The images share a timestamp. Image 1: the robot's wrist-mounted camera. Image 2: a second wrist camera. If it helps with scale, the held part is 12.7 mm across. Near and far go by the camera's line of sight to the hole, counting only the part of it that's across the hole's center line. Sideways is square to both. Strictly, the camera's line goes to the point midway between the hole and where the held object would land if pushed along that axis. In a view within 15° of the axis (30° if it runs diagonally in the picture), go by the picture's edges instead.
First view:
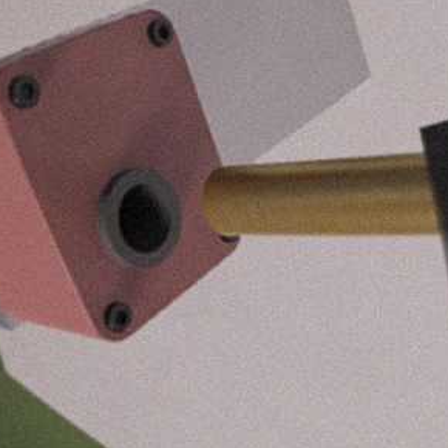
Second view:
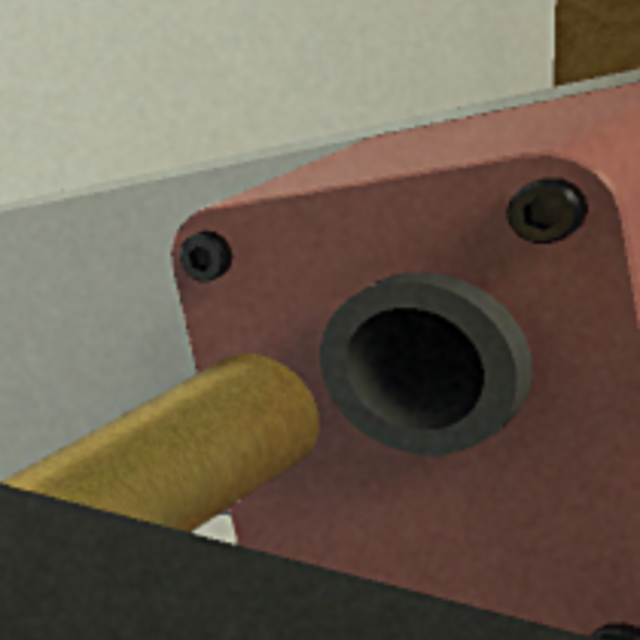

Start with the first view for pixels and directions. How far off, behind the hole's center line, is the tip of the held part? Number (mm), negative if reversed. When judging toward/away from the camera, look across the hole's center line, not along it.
7
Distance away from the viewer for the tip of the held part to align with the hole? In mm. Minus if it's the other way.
-7
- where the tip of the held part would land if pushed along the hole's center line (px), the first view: (174,201)
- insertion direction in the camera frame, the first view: [-0.79, 0.13, 0.60]
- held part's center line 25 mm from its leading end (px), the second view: (112,498)
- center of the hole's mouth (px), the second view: (411,369)
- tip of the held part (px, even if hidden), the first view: (221,200)
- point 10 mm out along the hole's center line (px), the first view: (181,218)
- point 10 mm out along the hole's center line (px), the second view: (359,402)
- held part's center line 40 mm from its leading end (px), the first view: (414,194)
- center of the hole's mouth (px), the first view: (145,218)
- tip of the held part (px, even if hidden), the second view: (264,407)
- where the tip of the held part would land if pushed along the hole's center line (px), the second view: (332,368)
